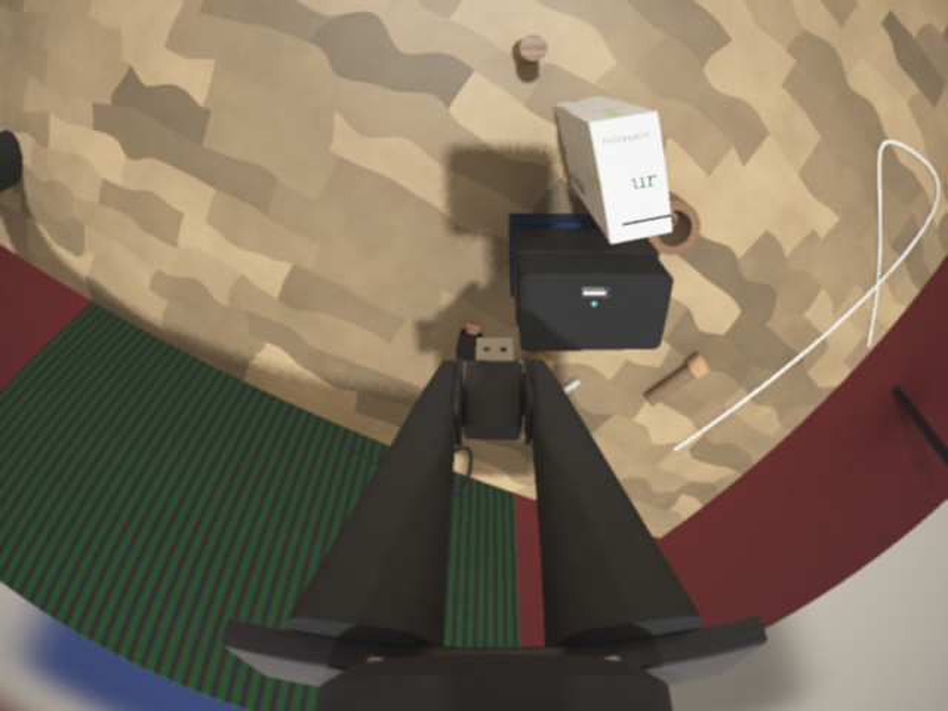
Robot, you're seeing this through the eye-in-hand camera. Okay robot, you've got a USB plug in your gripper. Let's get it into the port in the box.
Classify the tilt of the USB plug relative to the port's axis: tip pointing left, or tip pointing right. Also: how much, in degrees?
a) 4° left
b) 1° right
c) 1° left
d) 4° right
d
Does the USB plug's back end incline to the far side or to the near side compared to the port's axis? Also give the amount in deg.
Far side, 9°
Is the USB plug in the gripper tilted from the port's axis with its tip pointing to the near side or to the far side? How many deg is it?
Near side, 9°
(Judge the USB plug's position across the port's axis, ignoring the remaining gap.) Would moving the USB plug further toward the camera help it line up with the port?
No
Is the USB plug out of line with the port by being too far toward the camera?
Yes
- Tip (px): (495, 342)
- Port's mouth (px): (595, 292)
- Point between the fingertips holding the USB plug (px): (493, 379)
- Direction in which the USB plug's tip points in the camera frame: [0.04, -0.71, 0.71]
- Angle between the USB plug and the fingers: 10°
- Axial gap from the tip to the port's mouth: 43 mm
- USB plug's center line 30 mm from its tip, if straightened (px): (496, 402)
